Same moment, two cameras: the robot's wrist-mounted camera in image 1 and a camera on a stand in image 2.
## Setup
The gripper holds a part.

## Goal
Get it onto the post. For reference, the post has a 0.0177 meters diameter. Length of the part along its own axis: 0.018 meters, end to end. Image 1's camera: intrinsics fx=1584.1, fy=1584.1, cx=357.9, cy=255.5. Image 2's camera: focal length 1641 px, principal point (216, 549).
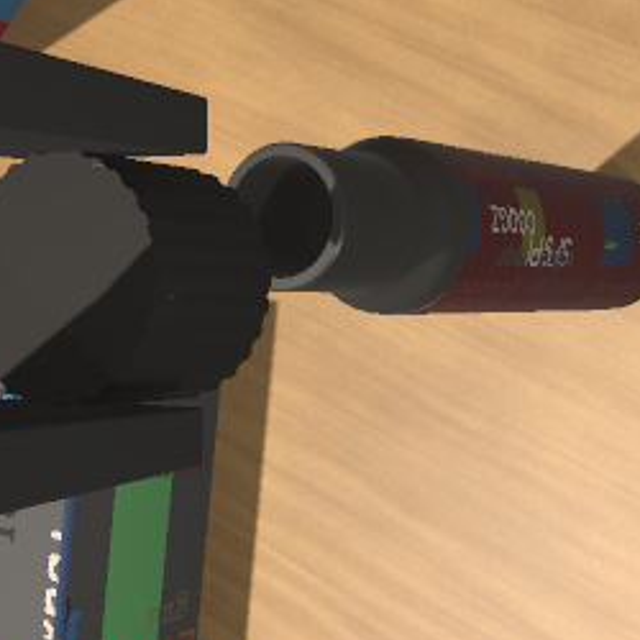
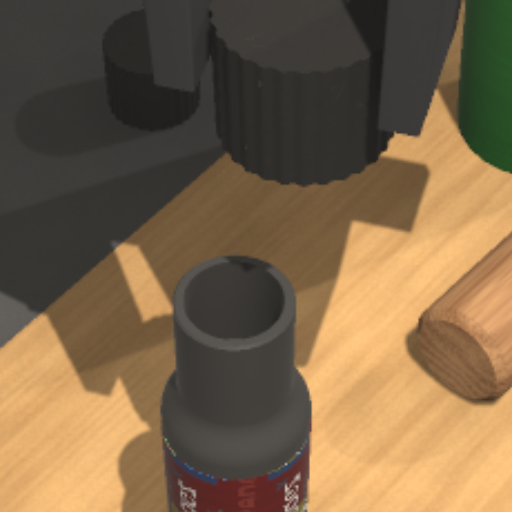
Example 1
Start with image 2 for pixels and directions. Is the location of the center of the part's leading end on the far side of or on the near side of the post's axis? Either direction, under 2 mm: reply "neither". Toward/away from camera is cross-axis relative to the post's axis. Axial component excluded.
far side

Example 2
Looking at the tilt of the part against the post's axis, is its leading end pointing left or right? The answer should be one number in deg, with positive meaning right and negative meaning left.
1

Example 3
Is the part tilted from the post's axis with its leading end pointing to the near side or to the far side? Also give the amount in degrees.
0°

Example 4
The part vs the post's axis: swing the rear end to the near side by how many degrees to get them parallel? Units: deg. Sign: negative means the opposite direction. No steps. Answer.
0
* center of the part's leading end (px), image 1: (173, 283)
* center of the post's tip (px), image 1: (280, 216)
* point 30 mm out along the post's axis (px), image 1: (119, 204)
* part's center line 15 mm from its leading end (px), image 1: (74, 279)
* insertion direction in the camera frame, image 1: [0.50, 0.02, 0.87]
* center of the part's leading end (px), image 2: (305, 121)
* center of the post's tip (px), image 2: (234, 300)
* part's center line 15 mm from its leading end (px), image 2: (306, 26)
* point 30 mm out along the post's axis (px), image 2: (231, 143)
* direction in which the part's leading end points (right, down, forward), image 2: [0.04, 0.54, 0.84]
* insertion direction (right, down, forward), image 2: [0.02, 0.53, 0.85]
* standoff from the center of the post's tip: 29.8 mm
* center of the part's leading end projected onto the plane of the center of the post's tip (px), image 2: (300, 277)
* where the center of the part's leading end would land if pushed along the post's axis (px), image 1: (328, 284)
